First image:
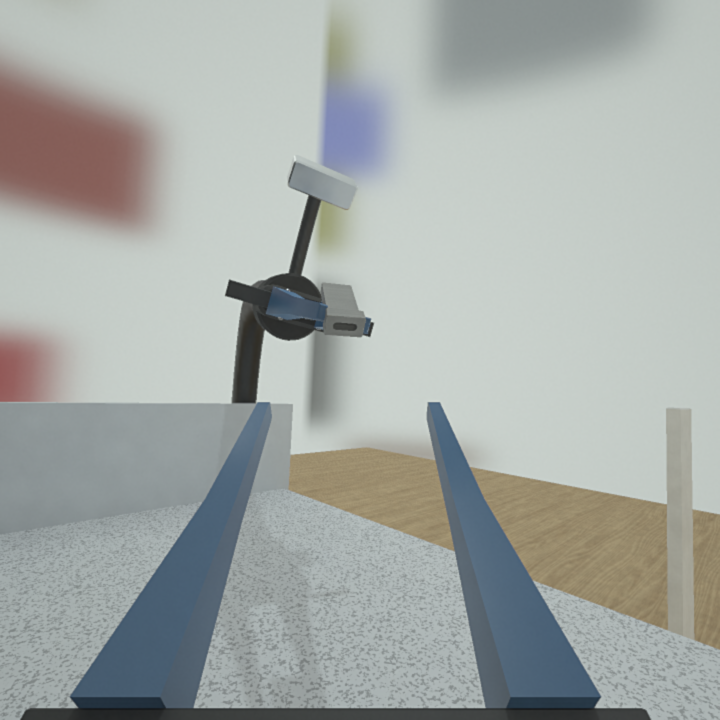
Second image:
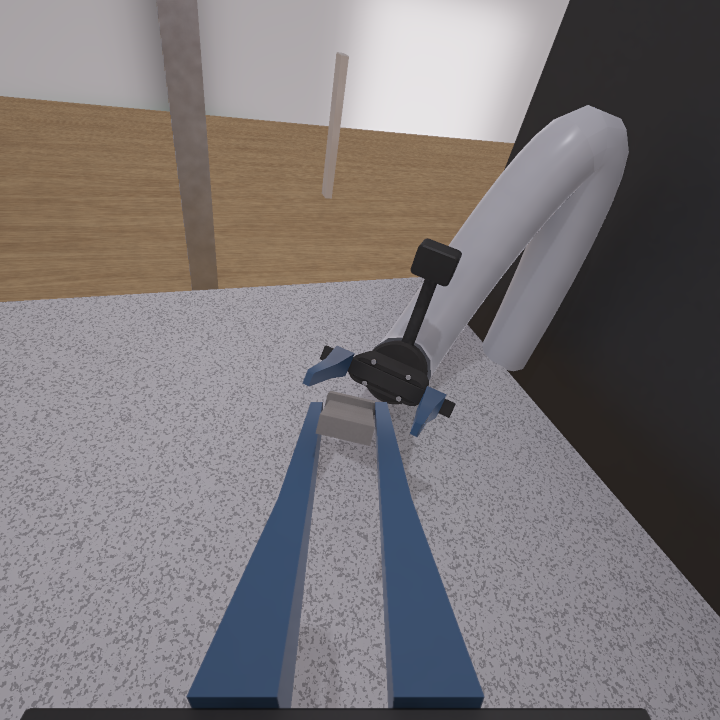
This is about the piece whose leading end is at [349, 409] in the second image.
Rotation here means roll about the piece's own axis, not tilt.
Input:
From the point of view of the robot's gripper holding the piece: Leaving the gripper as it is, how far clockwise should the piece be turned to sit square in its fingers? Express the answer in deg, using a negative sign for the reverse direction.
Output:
-13

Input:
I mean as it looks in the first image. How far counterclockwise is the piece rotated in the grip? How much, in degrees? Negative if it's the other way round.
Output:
13

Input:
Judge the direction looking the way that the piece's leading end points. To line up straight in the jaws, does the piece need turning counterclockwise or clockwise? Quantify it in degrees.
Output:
13 degrees counterclockwise
